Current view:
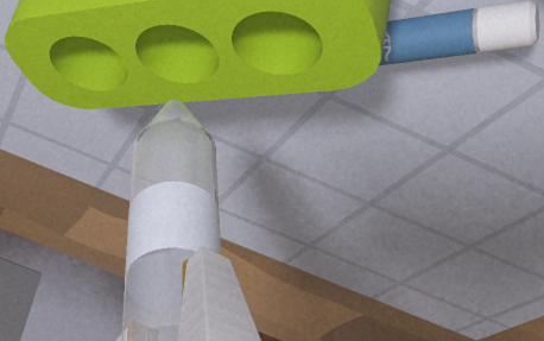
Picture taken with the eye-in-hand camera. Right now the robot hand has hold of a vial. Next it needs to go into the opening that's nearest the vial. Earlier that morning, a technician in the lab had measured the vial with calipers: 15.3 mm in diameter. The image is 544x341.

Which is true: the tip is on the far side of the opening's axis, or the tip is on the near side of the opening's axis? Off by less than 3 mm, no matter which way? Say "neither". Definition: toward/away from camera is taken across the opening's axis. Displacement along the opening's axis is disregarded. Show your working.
Tip at (174, 107), opening at (177, 55)
Gap along the axis ≈ 12.0 mm
Pushed straight in, it lands at (188, 59)
Its miss has a component of 0.9 px to the far side
Scale that way ≈ 3.22 px/mm
Offset = 0.9 / 3.22 = 0.3 mm
Answer: neither

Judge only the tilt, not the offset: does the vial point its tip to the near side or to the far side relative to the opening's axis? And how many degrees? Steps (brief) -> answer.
If it were straight, the vial would be seen about 55° from end-on
It's seen about 36° from end-on
Its rear end leans 55 - 36 = 19° to the near side, so its tip points to the far side
Answer: far side, 19°

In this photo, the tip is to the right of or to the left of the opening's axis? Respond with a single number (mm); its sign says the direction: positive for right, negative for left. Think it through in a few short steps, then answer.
Tip at (174, 107), opening at (177, 55)
Gap along the axis ≈ 12.0 mm
Pushed straight in, it lands at (188, 59)
Its miss has a component of 12.2 px right
Scale that way ≈ 5.03 px/mm
Offset = 12.2 / 5.03 = 2.4 mm
Answer: +2.4

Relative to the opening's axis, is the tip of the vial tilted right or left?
left
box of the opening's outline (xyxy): [135, 24, 219, 83]
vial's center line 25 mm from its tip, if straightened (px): (143, 218)
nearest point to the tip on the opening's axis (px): (162, 103)
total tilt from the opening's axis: 21°
